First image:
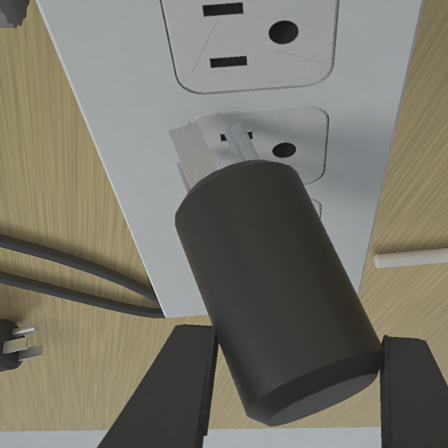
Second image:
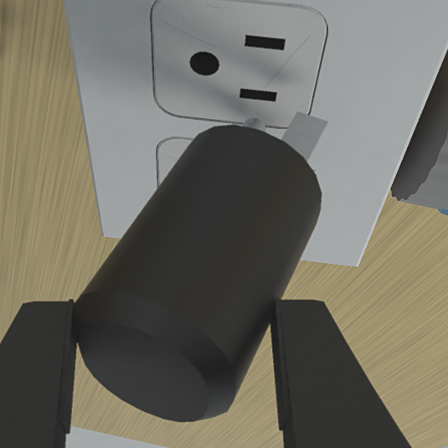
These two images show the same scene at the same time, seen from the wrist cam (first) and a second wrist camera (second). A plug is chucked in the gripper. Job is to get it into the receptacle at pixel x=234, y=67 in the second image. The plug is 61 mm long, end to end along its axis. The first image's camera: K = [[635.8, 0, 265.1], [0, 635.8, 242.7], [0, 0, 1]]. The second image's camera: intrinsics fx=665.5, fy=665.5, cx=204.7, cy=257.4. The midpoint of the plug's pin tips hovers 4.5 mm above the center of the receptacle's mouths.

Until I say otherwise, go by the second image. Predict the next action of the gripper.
Tilt the plug's tail end 17° right and 7° away from the camera, pivoting on its tip. Move the plug 11 mm left and 12 mm toward the camera. Then slide it straight in.
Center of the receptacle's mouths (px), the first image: (259, 152)
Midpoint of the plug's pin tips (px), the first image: (208, 137)
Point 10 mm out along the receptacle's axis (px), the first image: (262, 186)
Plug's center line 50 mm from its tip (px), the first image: (297, 344)
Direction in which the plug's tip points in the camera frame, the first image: [-0.37, -0.84, 0.39]
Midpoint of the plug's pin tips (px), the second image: (282, 135)
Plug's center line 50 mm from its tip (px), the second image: (175, 317)
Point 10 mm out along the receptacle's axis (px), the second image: (229, 103)
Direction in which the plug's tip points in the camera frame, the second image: [0.41, -0.69, 0.60]
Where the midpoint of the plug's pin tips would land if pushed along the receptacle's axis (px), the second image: (284, 119)
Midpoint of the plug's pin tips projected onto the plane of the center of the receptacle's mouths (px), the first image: (207, 121)
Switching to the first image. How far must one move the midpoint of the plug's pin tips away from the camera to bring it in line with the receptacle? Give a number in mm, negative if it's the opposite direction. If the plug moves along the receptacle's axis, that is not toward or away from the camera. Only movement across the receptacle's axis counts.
12
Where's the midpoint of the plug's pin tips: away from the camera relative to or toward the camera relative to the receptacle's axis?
Toward
